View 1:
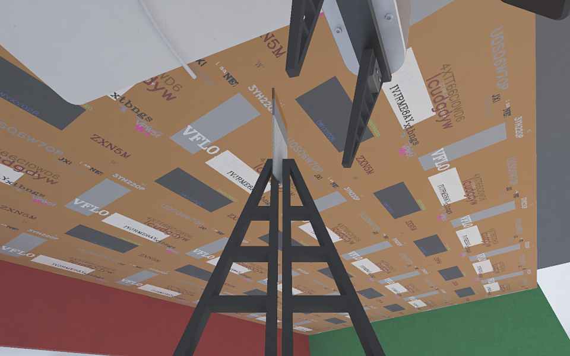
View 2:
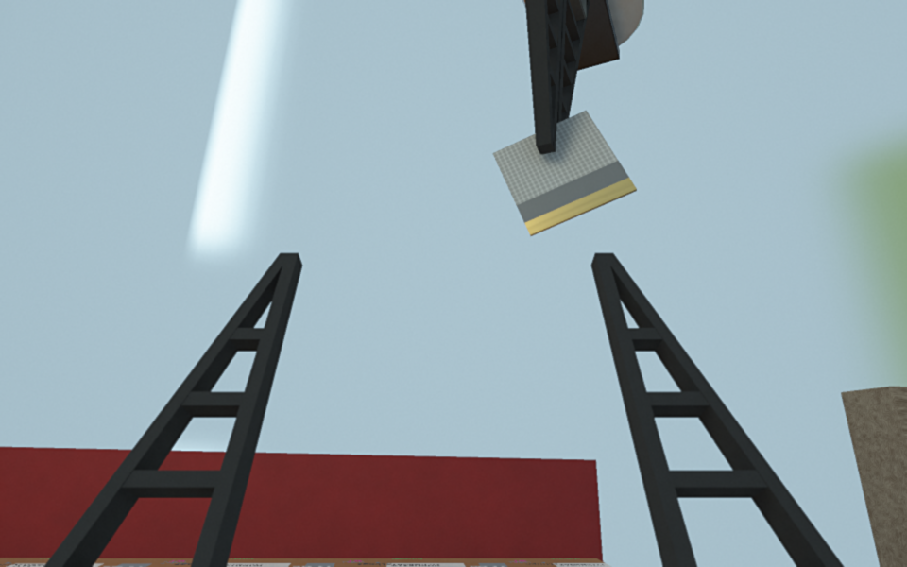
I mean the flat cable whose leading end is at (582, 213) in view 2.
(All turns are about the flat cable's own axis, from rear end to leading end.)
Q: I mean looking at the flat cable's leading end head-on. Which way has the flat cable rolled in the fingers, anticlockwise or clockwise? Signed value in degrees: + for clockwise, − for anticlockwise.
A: 9
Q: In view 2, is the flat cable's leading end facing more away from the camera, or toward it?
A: Toward
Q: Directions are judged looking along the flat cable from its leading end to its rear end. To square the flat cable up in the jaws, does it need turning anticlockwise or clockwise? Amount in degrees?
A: Anticlockwise, 9 degrees
